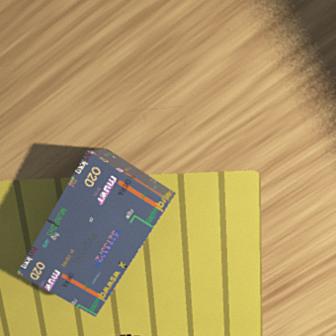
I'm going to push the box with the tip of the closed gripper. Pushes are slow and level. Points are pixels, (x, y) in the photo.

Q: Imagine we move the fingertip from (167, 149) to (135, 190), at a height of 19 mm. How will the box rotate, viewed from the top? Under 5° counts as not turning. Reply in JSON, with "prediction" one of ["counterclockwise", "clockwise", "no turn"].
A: {"prediction": "no turn"}
